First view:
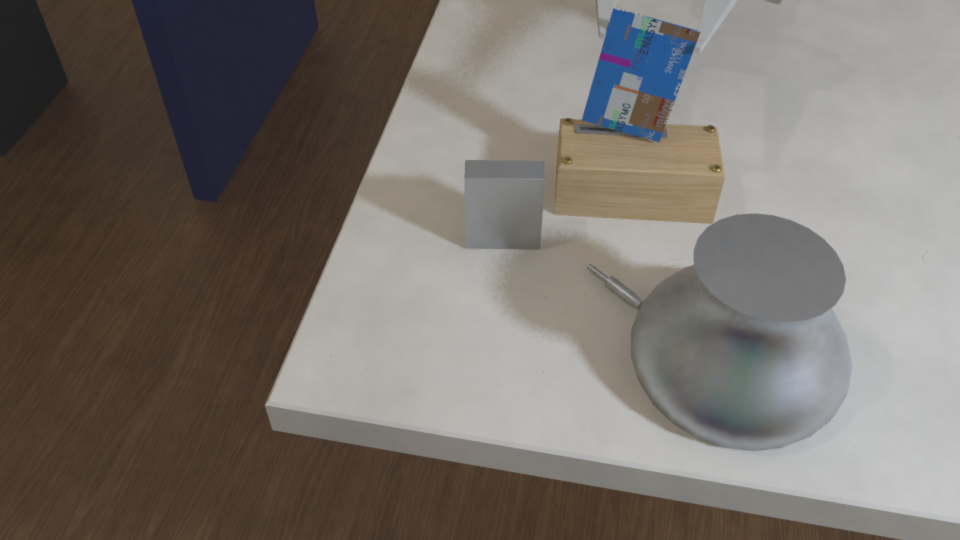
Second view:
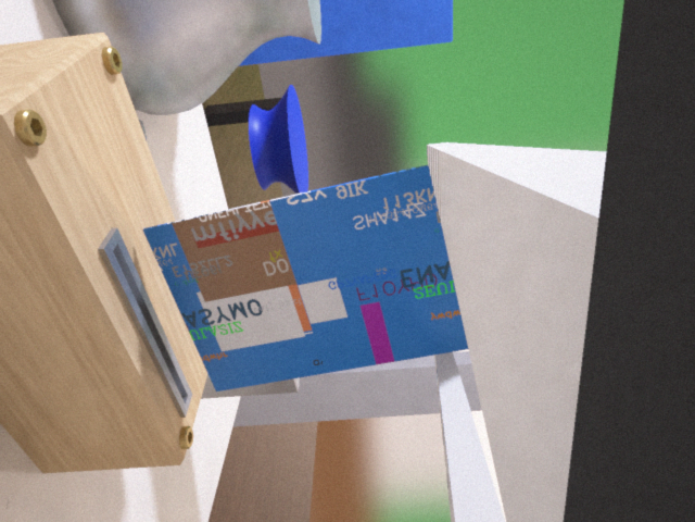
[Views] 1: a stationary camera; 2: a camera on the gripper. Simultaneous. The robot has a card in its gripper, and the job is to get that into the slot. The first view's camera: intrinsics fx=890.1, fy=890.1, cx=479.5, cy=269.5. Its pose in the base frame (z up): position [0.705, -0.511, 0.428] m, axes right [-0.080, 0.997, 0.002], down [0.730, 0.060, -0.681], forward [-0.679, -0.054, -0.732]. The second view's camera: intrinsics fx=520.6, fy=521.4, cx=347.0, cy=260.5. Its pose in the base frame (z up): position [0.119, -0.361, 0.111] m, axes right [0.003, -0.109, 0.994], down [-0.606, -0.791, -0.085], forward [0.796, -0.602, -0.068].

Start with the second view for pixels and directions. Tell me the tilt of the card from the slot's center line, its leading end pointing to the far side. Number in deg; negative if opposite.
5.3

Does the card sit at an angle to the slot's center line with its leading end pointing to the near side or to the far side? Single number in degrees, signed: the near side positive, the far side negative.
-5.3

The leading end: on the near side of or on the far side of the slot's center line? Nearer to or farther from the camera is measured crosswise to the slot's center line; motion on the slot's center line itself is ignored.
far side

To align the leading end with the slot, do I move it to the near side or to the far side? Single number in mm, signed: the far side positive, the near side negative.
-6

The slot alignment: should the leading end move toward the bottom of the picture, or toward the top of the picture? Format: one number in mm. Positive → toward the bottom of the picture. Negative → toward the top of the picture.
4

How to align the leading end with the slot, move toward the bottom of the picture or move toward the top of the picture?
down

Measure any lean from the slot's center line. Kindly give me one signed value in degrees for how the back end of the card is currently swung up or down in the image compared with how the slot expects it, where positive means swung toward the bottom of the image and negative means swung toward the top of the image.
-5.9°

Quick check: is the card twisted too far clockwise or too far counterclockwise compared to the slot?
clockwise

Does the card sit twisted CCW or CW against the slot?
It sits twisted 10.8° CW.
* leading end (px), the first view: [620, 131]
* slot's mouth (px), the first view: [621, 130]
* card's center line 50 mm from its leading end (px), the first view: [640, 69]
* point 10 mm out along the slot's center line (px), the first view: [623, 118]
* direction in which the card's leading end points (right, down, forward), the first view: [-0.14, 0.66, 0.73]
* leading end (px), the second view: [182, 316]
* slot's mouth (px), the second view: [155, 332]
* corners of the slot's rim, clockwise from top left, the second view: [117, 243], [187, 395], [185, 404], [112, 251]
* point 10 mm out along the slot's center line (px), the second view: [191, 330]
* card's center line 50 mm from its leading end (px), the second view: [357, 282]
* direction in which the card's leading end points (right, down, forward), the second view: [-0.97, 0.19, 0.15]
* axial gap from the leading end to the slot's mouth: 5 mm
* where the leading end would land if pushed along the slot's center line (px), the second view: [164, 317]
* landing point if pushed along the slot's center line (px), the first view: [619, 137]
